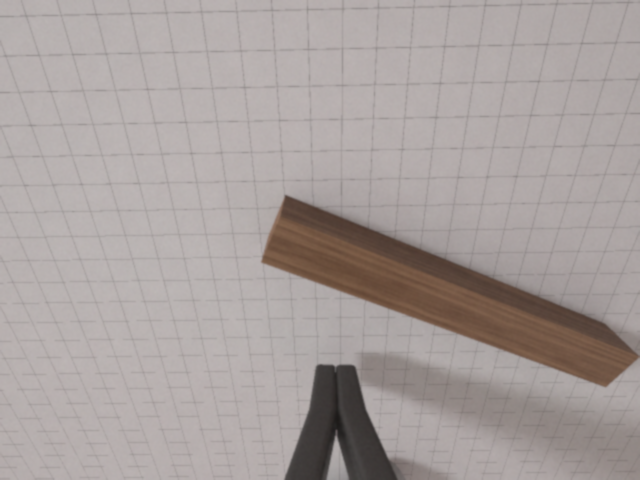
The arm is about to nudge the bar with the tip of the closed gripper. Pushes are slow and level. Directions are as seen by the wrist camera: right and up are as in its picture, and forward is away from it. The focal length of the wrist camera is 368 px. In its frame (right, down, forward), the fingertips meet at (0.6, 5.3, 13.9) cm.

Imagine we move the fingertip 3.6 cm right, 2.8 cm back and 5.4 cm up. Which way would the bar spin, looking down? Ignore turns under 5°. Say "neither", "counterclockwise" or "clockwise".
clockwise

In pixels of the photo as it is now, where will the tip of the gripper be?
(456, 235)
